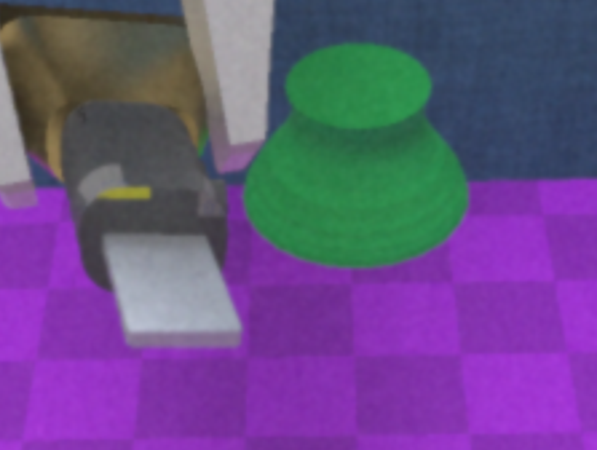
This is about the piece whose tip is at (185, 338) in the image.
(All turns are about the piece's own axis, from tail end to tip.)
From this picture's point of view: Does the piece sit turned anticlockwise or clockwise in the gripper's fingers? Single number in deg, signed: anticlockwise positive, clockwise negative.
-12

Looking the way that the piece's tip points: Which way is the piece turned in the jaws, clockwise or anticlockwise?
anticlockwise
